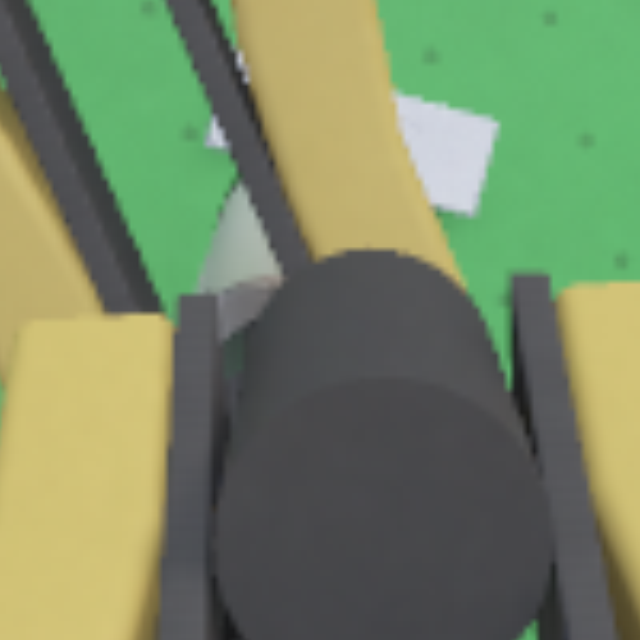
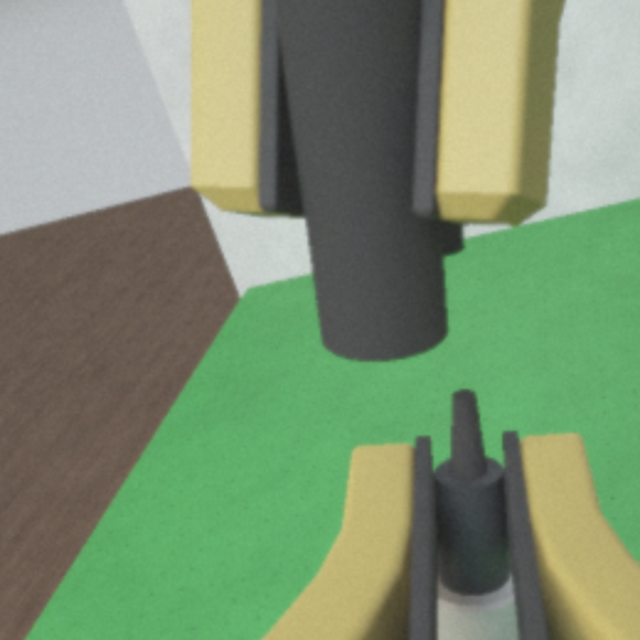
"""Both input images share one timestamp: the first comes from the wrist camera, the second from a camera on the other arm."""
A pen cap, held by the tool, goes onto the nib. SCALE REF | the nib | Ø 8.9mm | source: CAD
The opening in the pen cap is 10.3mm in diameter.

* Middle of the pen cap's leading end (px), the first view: [370, 372]
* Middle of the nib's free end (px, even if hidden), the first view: [269, 464]
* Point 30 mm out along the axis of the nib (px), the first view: [253, 609]
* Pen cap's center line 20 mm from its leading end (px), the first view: [376, 454]
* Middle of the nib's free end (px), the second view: [464, 394]
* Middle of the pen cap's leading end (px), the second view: [385, 337]
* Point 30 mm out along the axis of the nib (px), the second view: [447, 105]
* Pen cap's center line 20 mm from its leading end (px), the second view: [364, 132]
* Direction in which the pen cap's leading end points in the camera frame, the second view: [0.06, 0.85, 0.53]
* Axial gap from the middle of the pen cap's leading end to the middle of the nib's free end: 8.9 mm
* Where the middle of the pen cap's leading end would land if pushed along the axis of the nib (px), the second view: [393, 415]
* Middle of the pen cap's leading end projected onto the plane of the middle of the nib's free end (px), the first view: [368, 343]
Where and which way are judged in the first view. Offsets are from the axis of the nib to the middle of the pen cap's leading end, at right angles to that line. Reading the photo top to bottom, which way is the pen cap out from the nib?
Toward the top
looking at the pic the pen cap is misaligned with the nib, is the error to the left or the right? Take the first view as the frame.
to the right
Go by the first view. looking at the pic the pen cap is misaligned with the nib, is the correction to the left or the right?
to the left
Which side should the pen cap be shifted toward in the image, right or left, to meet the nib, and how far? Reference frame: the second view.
Right, 7.8 mm
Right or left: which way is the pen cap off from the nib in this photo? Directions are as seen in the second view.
It's off to the left.
